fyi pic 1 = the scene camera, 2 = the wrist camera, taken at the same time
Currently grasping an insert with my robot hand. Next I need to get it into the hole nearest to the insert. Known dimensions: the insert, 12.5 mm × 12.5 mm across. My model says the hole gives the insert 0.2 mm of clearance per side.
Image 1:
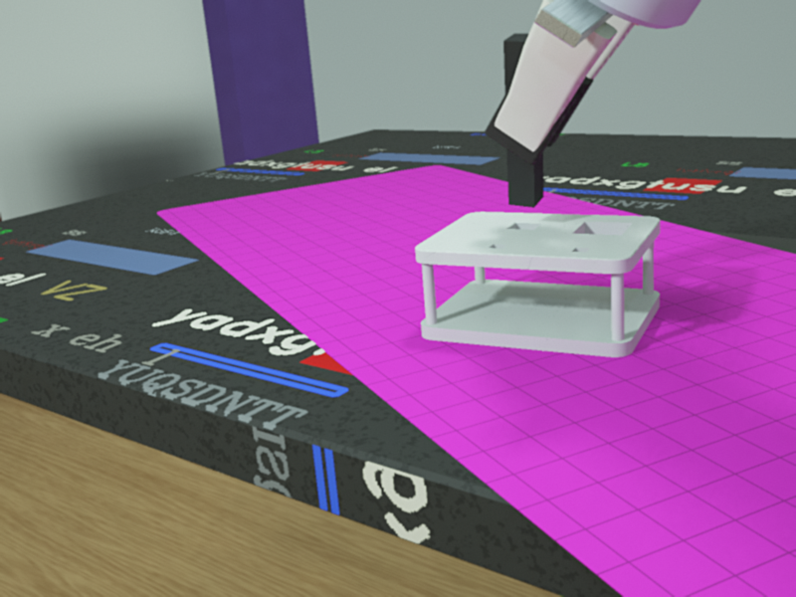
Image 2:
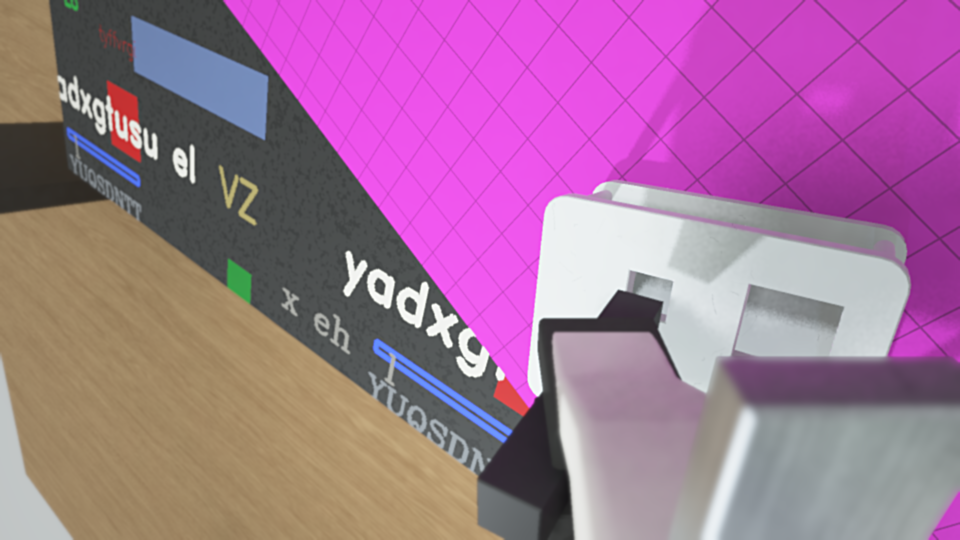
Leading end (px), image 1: [526, 201]
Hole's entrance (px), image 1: [524, 225]
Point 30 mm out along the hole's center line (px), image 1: [522, 161]
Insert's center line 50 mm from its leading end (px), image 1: [523, 94]
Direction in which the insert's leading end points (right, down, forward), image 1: [0.09, 0.87, 0.48]
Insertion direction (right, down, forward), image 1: [0.08, 0.95, 0.31]
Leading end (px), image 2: [637, 313]
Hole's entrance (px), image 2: [647, 296]
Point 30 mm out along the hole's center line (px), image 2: [606, 329]
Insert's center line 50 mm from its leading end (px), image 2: [563, 429]
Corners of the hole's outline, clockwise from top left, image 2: [629, 270], [673, 281], [665, 322], [623, 310]
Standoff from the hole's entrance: 11.7 mm
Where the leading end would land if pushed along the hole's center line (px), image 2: [651, 301]
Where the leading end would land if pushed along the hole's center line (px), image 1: [527, 226]
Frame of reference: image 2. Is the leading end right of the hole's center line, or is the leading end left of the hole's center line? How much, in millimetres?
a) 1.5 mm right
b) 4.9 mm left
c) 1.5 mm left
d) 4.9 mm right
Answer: a
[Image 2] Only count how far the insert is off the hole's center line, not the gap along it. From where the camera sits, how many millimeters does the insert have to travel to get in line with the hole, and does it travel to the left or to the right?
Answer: 1.5 mm, to the left
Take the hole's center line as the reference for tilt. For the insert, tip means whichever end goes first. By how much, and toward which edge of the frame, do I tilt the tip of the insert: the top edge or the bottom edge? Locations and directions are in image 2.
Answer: 10° toward the bottom edge
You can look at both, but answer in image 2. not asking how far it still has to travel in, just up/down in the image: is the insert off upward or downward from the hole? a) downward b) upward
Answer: a
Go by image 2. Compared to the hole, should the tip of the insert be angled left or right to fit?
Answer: Right.
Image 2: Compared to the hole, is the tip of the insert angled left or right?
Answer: Left.
